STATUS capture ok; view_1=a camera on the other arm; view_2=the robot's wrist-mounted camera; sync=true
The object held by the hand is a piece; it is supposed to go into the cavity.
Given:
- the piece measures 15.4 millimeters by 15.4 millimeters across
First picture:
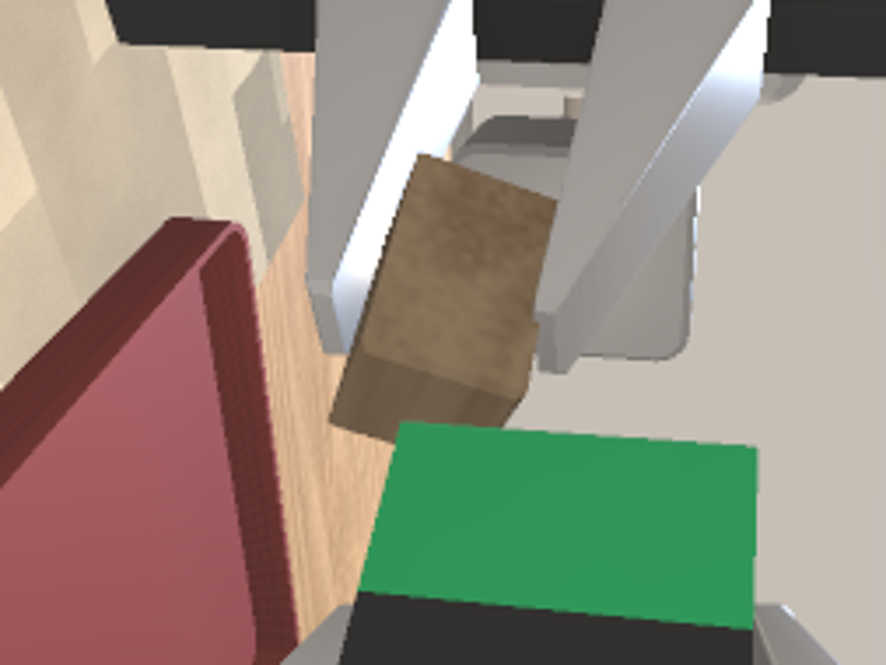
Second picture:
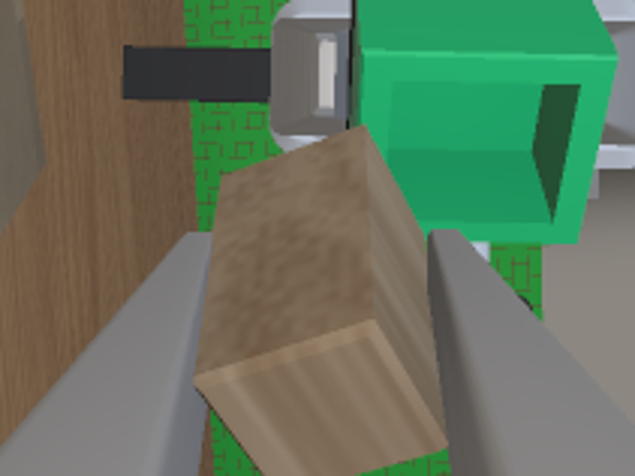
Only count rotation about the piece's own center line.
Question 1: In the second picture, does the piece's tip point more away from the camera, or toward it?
away
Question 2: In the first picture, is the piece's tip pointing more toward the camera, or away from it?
toward
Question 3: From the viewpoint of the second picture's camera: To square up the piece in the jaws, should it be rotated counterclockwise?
no
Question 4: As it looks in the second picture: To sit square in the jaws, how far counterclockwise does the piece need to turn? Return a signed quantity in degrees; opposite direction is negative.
-24
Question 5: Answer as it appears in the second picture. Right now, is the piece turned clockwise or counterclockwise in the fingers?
counterclockwise
